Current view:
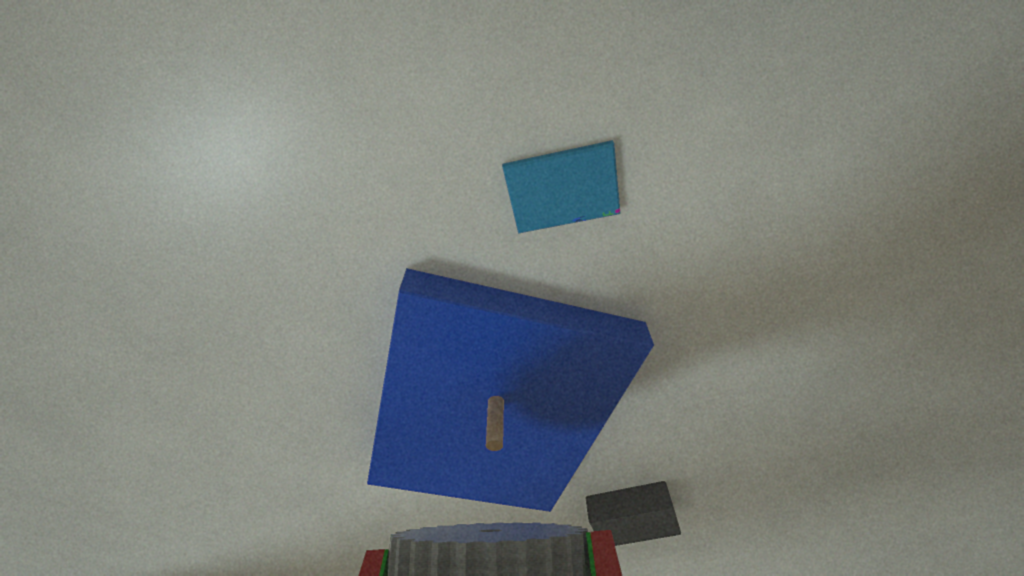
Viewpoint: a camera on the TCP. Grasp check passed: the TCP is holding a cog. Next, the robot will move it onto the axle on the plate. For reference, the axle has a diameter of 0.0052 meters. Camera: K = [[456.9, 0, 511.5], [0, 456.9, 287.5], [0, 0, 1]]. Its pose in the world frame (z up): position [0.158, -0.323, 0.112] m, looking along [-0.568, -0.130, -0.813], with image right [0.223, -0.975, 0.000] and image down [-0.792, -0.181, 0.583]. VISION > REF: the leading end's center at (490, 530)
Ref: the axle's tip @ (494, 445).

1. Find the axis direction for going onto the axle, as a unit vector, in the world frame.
[0.00, 0.00, -1.00]
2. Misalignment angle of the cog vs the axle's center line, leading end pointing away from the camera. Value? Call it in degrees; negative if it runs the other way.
-31
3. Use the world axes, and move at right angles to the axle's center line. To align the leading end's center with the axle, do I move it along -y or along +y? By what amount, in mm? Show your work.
Move right ≈ 0.3 mm, along [0.18, -0.98, 0.00]
Move farther from the camera ≈ 1.0 mm, along [-0.98, -0.18, 0.00]
y: 0.3 × -0.98 + 1.0 × -0.18 = -0.5 mm
Answer: -y, 0.5 mm
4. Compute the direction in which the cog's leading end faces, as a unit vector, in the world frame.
[0.50, 0.14, -0.85]
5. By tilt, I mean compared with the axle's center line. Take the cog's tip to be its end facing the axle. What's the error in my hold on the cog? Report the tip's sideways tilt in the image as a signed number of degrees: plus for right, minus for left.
-3°
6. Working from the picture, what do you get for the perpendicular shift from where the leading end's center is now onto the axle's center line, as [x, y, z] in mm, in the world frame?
[-0.9, -0.4, 0.0]
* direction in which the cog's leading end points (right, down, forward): [-0.02, -0.92, 0.39]
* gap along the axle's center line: 25.4 mm
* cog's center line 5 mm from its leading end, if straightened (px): (489, 551)
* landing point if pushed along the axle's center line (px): (493, 443)
